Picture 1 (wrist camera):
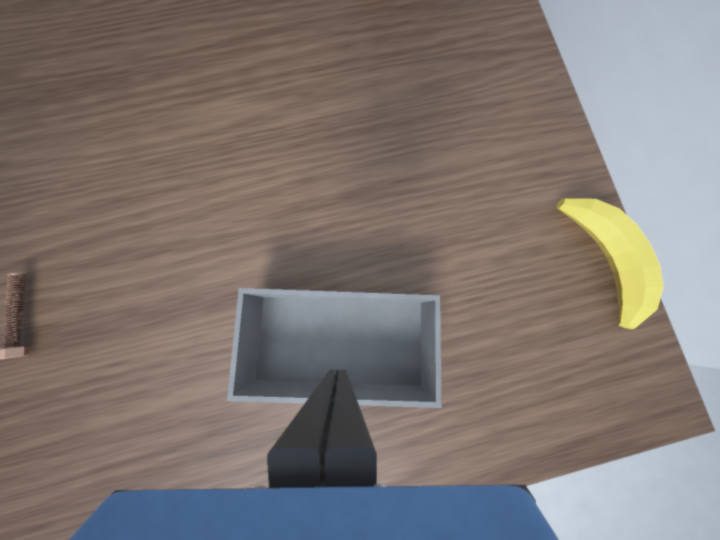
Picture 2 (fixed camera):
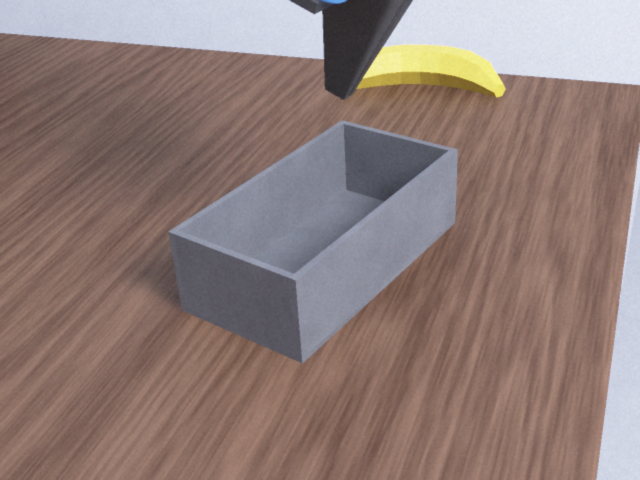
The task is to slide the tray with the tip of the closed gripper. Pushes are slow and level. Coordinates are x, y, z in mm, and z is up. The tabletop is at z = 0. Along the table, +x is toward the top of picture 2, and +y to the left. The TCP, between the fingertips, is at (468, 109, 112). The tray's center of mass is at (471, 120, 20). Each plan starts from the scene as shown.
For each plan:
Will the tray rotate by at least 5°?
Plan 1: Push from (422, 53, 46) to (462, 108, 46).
No.
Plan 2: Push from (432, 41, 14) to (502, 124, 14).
Yes.
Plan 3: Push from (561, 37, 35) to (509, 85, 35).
No.
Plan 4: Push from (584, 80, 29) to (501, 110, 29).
No.
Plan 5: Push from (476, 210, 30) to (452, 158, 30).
Yes.
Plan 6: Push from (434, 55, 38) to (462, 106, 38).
No.
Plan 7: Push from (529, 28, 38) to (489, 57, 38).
Yes.
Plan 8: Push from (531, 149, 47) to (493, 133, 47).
No.
